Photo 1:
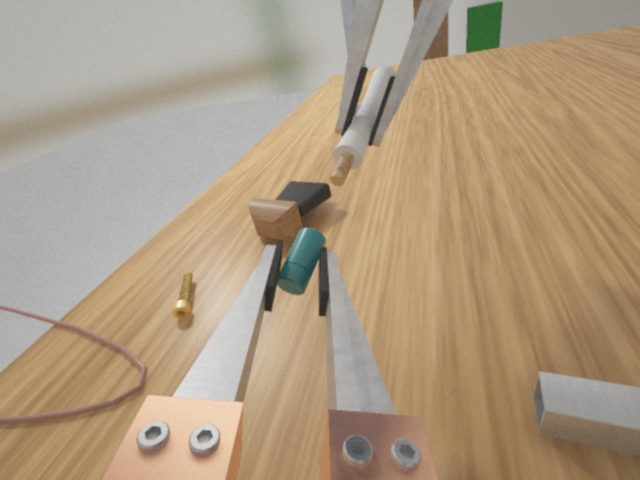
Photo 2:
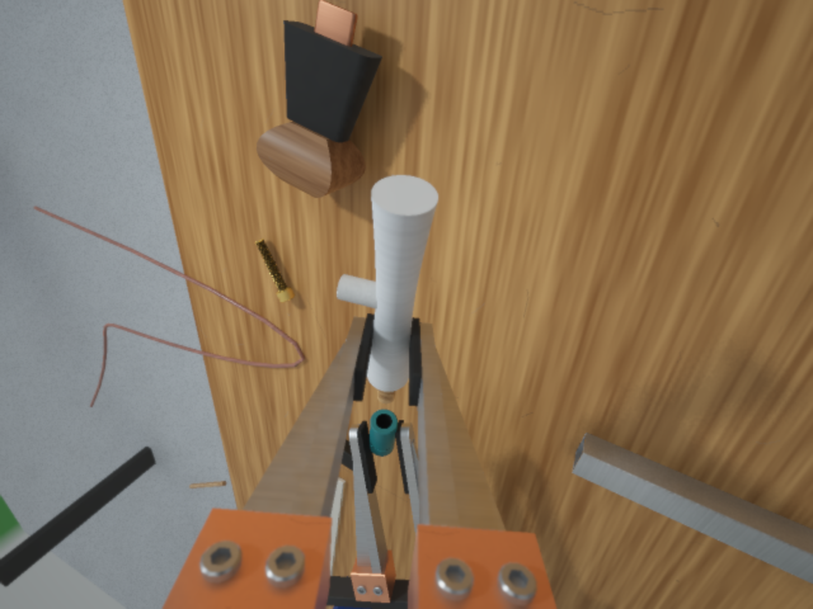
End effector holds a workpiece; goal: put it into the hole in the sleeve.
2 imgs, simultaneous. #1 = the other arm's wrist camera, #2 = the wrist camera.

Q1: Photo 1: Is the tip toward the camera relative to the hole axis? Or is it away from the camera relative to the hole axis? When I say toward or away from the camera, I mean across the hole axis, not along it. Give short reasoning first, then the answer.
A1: Photo 1: tip at [336, 180], hole at [313, 236]
Photo 2: tip at [386, 396], hole at [384, 421]
Let g be the gap along the axis, d the offset away from photo 1's camera, and s the offset to the right in photo 1
s ≈ -0.6 mm
In photo 1 it looks 26.3 mm out along the axis: 0.84 g - 0.54 d = 26.3
In photo 2 it looks 8.8 mm out along the axis: 0.43 g + 0.89 d + 0.12 s = 8.8
Solving: g = 28.8 mm, d = -3.9 mm
Final answer: toward
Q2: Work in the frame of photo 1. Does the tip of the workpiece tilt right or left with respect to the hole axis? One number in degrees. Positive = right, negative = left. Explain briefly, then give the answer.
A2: Tip at [336, 180]
50 mm back along its center line: [367, 115]
If it were straight, that would be at [367, 115]
The difference has a component of 0.2 px right
At about 1.95 px/mm, that's 0.2 / 1.95 = 0.1 mm
Its tail end leans asin(0.1 / 50) = 0° that way
Final answer: 0
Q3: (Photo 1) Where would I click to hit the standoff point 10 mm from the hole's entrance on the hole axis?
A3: [321, 218]
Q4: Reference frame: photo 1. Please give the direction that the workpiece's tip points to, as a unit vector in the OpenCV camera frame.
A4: [-0.34, 0.76, -0.55]
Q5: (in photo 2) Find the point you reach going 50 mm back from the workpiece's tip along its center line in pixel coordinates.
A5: [394, 307]
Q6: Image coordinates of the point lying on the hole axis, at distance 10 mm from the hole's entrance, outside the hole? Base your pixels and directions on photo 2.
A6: [385, 410]
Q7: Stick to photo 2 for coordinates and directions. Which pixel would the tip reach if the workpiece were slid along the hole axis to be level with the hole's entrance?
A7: [383, 430]
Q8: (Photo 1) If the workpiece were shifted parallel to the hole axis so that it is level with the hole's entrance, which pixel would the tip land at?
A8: [313, 230]
